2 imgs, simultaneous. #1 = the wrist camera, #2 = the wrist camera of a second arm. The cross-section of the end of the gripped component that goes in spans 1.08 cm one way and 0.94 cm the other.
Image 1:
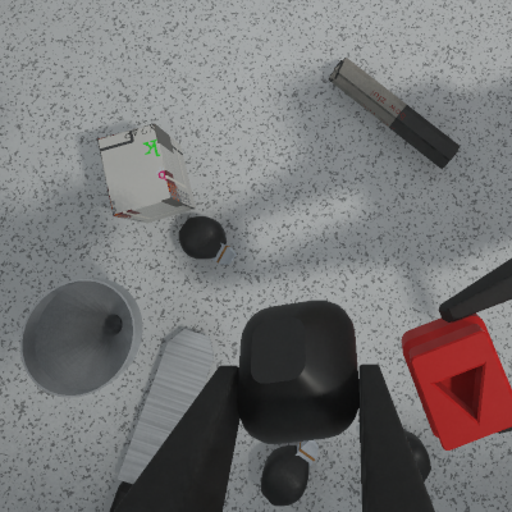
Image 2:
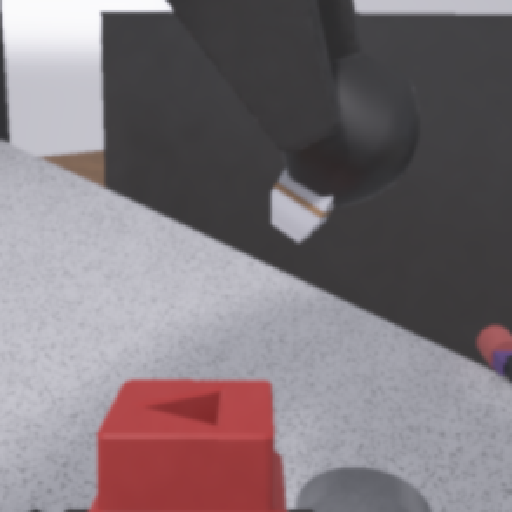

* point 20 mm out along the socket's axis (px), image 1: (480, 423)
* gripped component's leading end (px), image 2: (291, 235)
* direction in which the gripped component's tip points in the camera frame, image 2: [-0.49, 0.87, 0.07]
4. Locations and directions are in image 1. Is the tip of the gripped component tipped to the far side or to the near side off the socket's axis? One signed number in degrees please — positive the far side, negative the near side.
28.6
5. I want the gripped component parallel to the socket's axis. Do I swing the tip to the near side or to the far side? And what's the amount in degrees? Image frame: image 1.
28.6 deg to the near side
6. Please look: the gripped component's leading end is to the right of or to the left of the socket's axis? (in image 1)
left
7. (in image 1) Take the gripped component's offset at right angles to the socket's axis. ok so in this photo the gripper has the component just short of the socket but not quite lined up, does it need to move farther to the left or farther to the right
farther to the right
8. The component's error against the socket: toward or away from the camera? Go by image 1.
Toward
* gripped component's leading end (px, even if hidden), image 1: (326, 394)
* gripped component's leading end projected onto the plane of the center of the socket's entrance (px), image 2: (291, 343)
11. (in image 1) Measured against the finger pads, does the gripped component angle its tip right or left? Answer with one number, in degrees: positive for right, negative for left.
12.7
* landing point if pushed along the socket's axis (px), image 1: (335, 369)
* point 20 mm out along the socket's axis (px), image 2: (191, 247)
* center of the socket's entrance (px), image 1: (465, 390)
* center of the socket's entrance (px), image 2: (191, 404)
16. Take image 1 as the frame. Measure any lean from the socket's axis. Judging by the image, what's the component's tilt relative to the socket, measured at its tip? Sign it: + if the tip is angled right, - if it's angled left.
7.3°
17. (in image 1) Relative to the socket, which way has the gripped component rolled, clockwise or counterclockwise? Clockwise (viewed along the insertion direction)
clockwise
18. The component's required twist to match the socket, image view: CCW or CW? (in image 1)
CCW
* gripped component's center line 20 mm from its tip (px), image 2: (353, 126)
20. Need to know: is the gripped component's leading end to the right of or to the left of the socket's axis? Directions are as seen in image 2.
right
